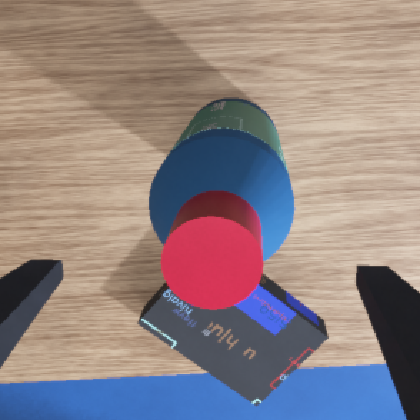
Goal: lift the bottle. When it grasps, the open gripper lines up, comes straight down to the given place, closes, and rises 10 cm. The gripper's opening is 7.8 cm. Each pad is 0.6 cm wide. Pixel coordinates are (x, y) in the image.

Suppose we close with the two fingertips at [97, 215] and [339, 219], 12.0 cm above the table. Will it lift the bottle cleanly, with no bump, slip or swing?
Yes
